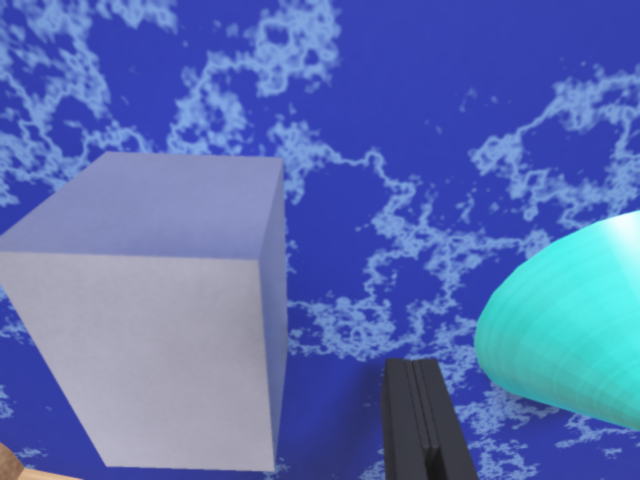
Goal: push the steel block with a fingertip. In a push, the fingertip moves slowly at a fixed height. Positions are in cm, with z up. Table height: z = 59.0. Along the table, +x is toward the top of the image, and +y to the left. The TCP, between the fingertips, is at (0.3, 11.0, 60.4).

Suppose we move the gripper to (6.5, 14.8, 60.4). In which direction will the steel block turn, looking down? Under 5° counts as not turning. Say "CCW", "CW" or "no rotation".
CCW

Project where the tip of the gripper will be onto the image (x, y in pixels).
(257, 183)

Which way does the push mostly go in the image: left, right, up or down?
up

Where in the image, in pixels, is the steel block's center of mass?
(192, 315)

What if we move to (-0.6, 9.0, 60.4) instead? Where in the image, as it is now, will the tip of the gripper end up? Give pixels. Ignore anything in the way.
(470, 398)
